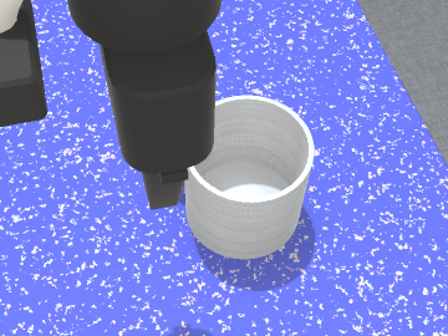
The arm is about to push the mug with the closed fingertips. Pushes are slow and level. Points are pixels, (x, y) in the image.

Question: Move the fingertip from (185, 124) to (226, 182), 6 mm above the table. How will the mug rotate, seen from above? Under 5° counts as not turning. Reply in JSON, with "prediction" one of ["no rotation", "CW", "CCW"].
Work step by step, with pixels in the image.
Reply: In the image, it goes mostly down.
The center of mass is at (237, 181). Projected to the push's height, it's at (236, 201).
The push's line passes through the center of mass.
Pushing down, through the center of mass, slides it with almost no turn.
Answer: {"prediction": "no rotation"}
